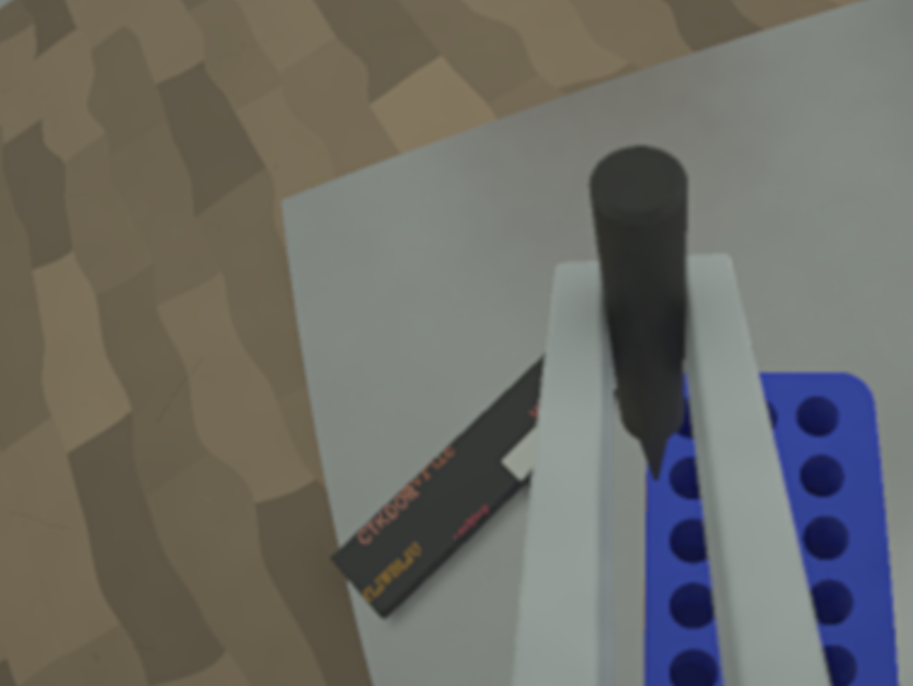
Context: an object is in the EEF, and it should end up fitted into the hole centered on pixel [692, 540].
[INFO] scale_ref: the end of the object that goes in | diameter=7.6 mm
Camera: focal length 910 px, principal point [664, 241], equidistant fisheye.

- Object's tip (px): [655, 477]
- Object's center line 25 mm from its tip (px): [653, 433]
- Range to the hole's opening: 26.7 cm
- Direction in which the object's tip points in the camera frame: [0.01, 0.55, 0.83]

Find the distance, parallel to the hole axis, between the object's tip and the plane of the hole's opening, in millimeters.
Unclear from nearly end-on: probably 57 to 85 mm. A look from the side would help.
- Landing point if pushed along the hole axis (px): [659, 561]

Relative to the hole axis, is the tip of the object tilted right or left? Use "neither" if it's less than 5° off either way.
neither

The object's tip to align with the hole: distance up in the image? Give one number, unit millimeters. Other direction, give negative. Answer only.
6.2

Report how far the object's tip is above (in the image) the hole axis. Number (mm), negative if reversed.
-6.2
